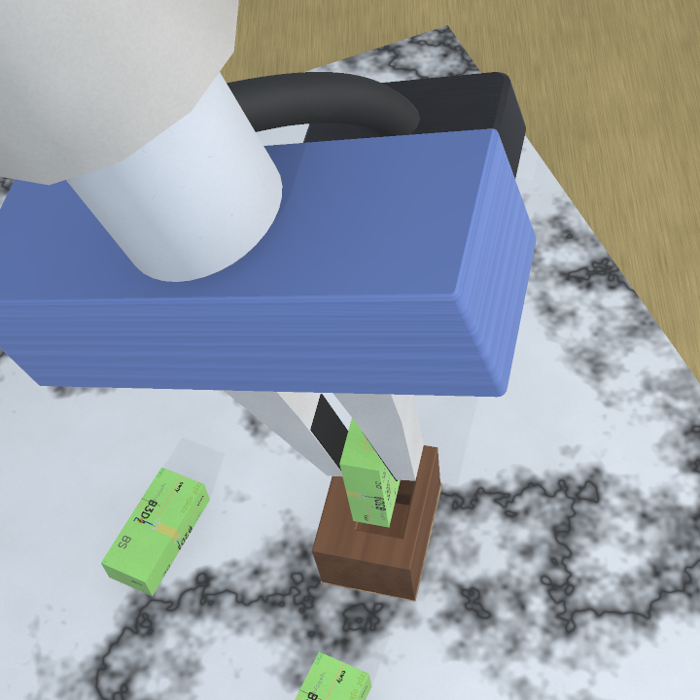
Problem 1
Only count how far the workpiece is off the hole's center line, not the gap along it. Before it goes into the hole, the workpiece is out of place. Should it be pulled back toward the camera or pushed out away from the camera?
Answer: Pushed out
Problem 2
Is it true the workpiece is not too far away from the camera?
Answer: Yes
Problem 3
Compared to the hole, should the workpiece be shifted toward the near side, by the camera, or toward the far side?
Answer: Toward the far side, 4.3 mm.
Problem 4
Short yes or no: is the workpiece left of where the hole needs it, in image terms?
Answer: Yes
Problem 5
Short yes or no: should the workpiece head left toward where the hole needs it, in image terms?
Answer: No
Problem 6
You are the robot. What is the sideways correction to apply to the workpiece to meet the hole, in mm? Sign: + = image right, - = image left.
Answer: +2.9 mm
